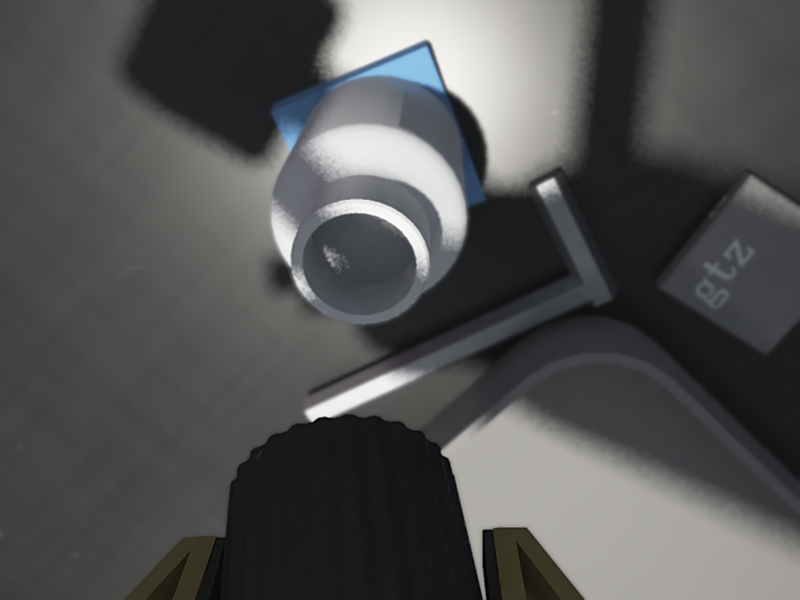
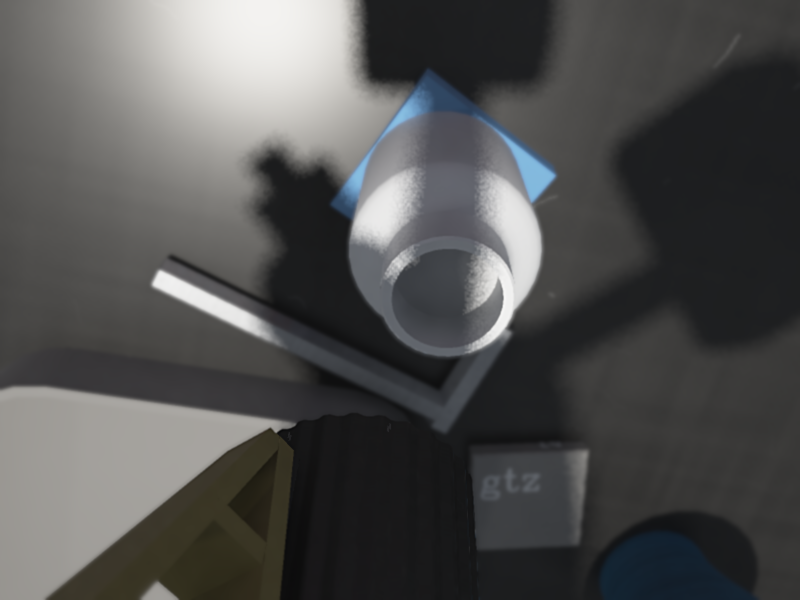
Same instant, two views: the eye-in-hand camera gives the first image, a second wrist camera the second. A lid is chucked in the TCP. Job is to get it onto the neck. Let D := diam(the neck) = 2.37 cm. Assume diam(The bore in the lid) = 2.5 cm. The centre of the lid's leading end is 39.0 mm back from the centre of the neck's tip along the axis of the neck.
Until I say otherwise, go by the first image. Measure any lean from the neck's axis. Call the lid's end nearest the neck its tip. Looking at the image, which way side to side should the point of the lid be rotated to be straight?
Right
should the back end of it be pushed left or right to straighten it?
left
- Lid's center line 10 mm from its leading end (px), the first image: (348, 560)
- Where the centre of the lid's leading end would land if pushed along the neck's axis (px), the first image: (367, 341)
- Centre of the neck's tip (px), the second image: (447, 300)
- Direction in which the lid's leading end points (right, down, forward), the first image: [-0.12, -0.56, 0.82]
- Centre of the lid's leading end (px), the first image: (343, 497)
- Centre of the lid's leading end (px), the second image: (359, 491)
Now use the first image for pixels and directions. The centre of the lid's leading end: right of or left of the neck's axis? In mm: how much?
Right, 3.5 mm
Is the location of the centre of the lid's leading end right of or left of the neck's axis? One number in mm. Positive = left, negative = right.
-3.5
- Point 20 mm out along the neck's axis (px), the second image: (450, 362)
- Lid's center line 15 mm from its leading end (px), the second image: (350, 595)
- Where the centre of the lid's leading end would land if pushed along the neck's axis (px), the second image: (376, 341)
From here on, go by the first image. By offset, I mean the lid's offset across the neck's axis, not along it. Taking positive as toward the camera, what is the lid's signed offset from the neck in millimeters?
-14.7 mm
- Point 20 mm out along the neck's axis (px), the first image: (347, 327)
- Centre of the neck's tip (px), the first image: (359, 265)
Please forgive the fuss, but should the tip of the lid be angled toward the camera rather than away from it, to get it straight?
No
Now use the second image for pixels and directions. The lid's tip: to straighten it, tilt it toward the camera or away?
Away, by 11°.
